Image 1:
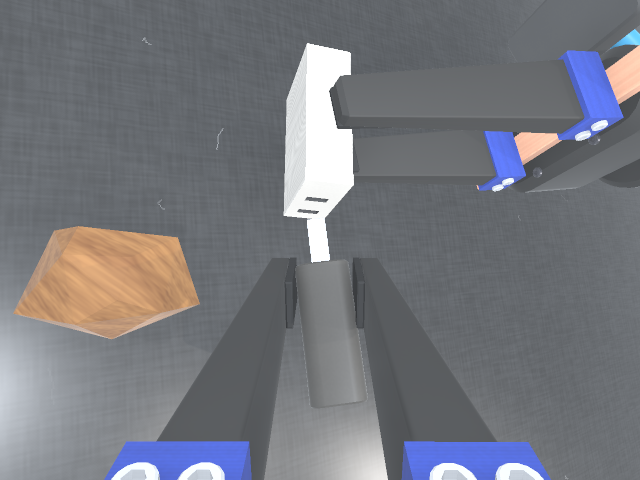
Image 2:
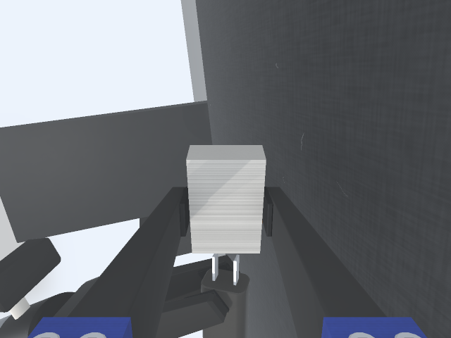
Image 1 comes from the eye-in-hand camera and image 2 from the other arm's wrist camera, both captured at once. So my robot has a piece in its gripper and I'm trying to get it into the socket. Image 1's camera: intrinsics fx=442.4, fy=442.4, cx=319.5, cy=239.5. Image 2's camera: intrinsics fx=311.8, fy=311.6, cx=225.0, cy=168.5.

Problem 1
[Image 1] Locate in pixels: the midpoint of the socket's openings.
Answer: [312, 205]

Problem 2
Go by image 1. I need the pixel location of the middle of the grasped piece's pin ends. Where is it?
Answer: [315, 224]

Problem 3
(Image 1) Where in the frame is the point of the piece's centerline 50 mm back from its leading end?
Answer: [333, 364]

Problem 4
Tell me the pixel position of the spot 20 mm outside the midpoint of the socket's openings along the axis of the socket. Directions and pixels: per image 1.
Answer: [311, 256]

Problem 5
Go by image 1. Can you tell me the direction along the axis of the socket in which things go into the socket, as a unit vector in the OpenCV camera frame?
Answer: [0.00, -0.95, 0.30]

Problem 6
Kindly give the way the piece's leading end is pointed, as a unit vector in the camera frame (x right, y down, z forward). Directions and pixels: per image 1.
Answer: [-0.12, -0.96, 0.26]

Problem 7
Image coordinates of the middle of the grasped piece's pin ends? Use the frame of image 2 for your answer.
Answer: [225, 255]

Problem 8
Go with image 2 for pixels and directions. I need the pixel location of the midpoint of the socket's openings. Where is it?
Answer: [233, 242]

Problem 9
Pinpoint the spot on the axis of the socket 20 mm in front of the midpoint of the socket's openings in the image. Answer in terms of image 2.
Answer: [233, 269]

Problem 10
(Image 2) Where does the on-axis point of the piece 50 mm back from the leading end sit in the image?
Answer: [225, 323]

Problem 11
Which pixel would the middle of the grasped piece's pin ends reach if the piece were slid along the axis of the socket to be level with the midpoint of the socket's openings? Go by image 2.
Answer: [225, 243]

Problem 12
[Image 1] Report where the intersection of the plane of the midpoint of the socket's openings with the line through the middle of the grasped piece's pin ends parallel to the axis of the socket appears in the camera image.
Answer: [315, 201]

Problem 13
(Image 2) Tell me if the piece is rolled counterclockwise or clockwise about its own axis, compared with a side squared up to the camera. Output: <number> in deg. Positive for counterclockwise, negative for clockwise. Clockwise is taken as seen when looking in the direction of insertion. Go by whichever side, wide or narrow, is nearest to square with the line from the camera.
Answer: +17

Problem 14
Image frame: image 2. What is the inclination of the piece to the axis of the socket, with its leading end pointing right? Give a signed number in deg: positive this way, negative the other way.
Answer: 0

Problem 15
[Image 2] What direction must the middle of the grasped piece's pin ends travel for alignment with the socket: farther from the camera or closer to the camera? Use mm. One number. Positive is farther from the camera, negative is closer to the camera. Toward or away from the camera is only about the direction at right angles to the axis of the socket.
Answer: +0.4

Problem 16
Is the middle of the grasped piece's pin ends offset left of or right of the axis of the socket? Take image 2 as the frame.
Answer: Left

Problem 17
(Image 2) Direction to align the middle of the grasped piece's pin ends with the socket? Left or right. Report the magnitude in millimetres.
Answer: Right, 4.3 mm

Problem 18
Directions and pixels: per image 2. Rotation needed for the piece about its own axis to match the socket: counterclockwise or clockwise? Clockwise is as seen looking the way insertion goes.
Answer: Clockwise

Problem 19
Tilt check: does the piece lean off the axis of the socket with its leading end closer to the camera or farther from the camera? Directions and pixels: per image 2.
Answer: Farther

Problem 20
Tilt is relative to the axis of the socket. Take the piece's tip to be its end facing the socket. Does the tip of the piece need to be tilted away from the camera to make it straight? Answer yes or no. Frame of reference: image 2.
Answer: no

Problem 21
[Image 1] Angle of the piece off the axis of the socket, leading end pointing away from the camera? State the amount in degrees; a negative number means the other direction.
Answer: -2

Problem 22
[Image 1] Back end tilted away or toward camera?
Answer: away
